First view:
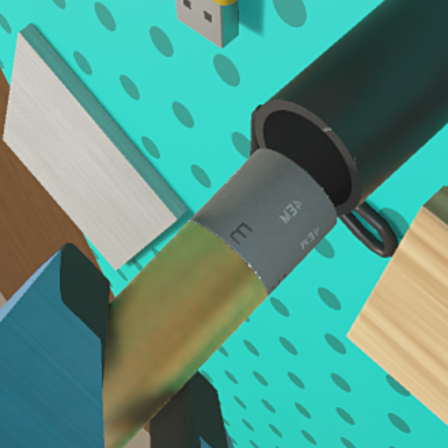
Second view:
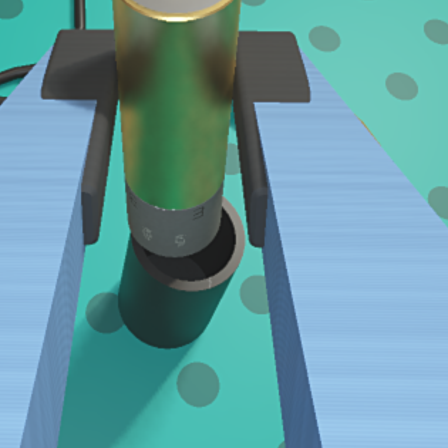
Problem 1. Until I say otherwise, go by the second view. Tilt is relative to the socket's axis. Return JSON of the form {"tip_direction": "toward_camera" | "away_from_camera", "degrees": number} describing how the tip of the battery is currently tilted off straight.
{"tip_direction": "toward_camera", "degrees": 5}
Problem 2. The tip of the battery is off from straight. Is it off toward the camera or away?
toward
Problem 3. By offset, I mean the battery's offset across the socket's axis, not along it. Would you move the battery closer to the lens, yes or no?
Yes
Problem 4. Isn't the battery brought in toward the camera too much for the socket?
No
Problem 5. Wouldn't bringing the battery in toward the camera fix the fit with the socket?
Yes
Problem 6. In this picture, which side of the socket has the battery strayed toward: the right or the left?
It has strayed toward the left.
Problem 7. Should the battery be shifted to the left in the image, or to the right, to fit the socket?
It should be shifted to the right.
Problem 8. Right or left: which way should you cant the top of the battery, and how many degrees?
Right, 8 degrees
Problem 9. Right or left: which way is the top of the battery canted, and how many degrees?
Left, 8 degrees
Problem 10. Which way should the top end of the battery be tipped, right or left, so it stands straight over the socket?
It should be tipped right.
